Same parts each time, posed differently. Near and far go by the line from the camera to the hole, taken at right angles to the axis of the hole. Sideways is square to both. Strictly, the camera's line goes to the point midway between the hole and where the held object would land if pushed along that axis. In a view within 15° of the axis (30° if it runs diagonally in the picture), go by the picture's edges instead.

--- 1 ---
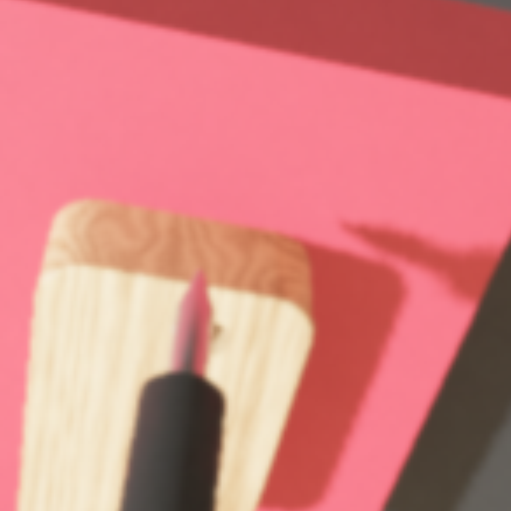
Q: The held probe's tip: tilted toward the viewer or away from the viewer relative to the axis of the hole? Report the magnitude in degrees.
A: toward, 4 deg
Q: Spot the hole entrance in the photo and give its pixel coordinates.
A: (208, 339)
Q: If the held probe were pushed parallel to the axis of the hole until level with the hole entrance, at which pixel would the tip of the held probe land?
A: (202, 252)
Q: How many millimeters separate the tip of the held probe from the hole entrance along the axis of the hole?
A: 4 mm

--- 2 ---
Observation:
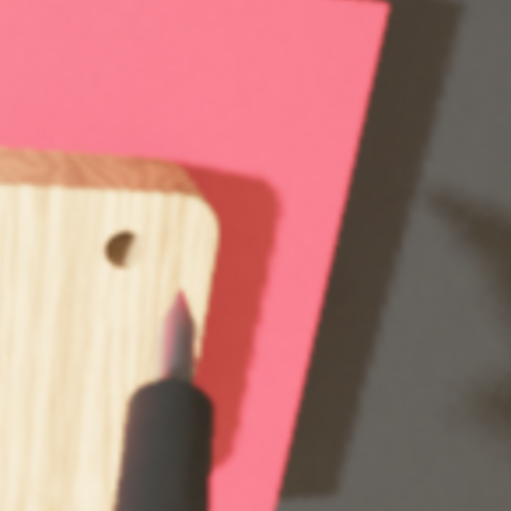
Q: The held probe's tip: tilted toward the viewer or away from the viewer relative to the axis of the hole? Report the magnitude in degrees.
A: toward, 4 deg
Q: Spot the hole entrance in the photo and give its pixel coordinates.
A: (124, 249)
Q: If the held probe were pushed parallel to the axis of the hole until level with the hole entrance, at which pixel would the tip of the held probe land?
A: (143, 219)
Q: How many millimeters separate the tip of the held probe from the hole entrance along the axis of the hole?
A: 25 mm

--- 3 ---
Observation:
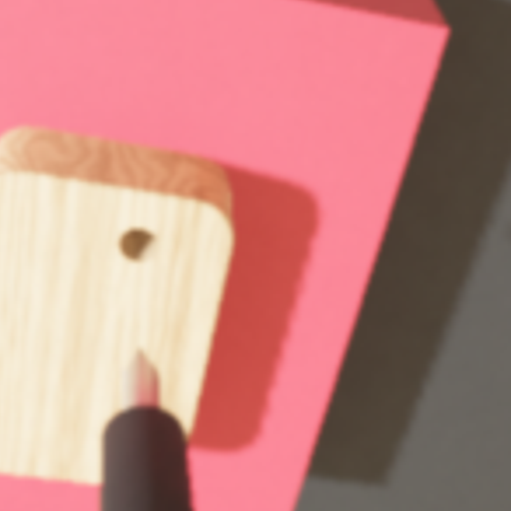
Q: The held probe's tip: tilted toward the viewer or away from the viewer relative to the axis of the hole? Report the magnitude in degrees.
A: away, 7 deg
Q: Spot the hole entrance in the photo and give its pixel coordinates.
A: (138, 245)
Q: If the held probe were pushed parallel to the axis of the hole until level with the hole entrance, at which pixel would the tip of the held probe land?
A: (145, 248)
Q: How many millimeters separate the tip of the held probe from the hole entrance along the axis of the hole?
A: 29 mm

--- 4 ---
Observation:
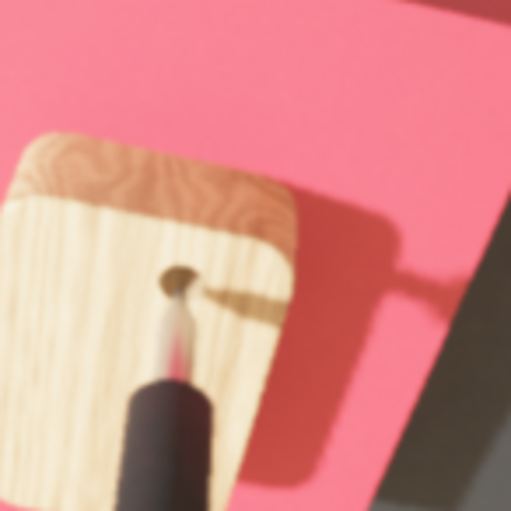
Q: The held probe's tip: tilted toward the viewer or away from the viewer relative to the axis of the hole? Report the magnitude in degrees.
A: 0 deg
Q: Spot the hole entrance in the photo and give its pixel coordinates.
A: (181, 283)
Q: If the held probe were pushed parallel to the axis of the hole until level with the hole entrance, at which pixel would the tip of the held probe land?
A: (182, 285)
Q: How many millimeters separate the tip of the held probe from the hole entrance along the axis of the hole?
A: 1 mm

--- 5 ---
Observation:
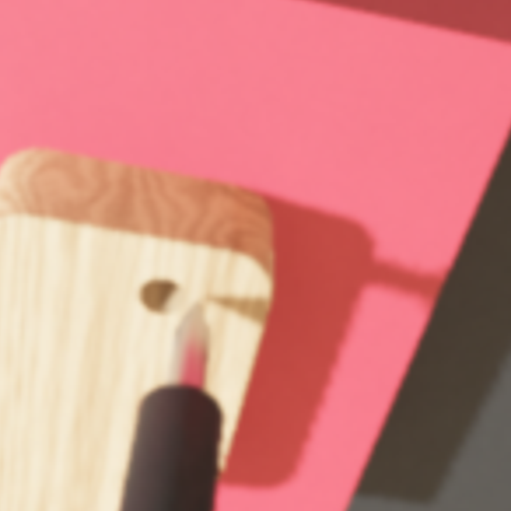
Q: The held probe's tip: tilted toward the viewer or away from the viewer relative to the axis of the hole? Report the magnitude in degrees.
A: away, 2 deg
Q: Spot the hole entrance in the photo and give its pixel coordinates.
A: (162, 296)
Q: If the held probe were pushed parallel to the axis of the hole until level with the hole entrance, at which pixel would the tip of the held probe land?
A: (198, 294)
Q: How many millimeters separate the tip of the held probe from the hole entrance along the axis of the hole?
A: 1 mm

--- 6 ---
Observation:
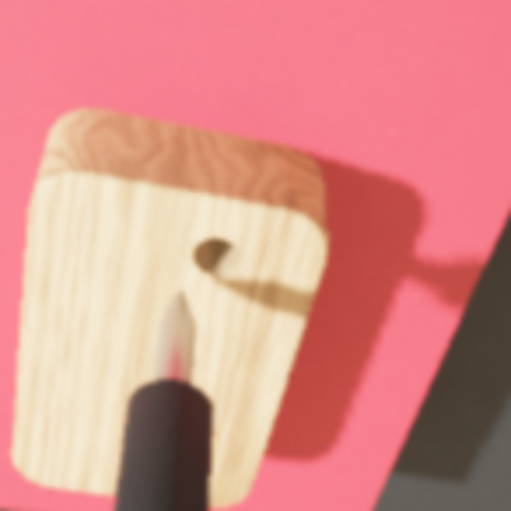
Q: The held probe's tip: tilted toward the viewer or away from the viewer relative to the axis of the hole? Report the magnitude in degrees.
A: 0 deg
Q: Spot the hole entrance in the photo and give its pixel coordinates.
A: (215, 256)
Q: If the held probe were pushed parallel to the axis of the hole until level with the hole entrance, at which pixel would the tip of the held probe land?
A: (183, 270)
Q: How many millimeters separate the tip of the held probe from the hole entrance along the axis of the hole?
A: 4 mm

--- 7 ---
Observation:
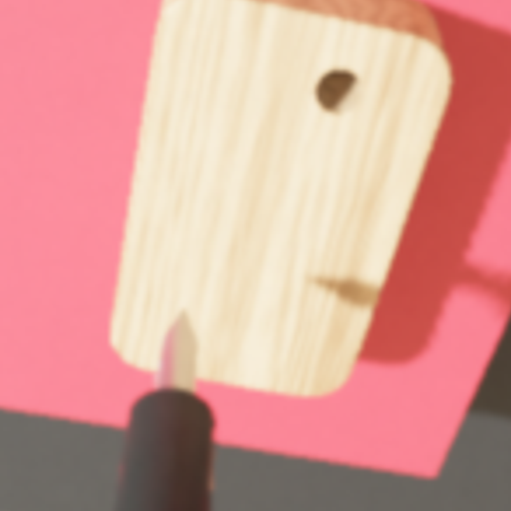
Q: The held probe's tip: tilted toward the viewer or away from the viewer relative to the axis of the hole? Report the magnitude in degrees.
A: 0 deg
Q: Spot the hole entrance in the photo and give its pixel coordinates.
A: (338, 91)
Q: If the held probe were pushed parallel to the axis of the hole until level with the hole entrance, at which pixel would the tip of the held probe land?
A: (191, 240)
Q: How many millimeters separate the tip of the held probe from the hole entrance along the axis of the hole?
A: 19 mm

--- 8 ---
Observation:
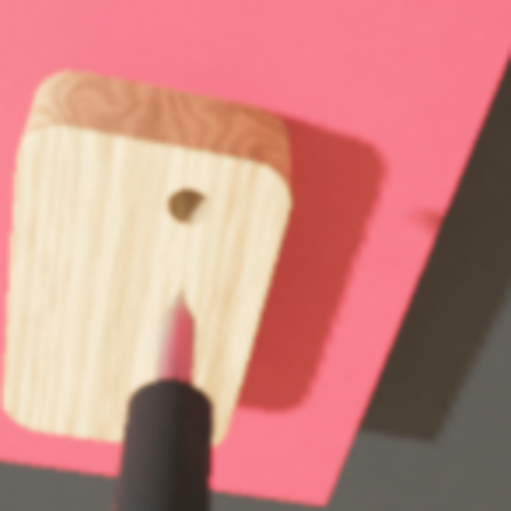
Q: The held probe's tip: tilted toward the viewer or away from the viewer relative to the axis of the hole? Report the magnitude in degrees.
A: 0 deg
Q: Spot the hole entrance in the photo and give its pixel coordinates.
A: (188, 206)
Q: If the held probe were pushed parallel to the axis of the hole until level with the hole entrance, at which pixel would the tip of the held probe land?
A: (188, 206)
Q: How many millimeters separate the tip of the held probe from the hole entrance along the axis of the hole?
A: 20 mm
